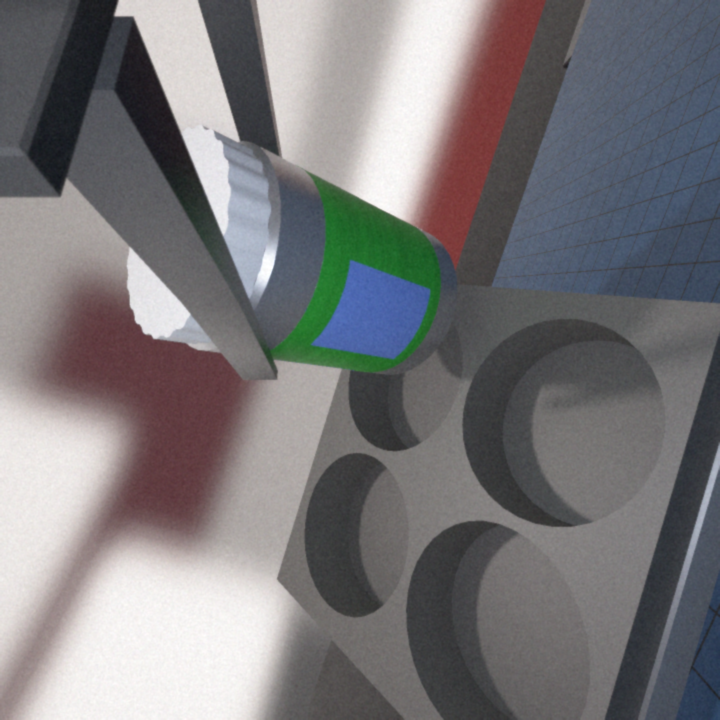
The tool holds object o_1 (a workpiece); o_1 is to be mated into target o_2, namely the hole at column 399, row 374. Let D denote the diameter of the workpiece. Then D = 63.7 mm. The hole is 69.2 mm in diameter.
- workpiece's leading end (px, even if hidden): (396, 302)
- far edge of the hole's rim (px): (355, 353)
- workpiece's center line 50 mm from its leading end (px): (309, 275)
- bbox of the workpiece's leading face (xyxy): [347, 235, 455, 370]
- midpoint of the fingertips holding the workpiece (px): (269, 285)
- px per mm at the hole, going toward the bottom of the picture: 2.2
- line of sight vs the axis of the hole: 45 deg
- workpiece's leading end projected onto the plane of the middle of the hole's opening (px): (416, 311)
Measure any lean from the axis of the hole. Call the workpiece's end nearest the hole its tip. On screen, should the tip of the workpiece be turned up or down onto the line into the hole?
down
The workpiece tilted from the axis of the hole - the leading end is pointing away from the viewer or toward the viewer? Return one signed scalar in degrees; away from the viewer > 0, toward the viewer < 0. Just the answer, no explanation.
8
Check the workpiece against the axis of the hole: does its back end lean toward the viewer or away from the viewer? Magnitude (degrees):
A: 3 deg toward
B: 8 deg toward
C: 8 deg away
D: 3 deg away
B
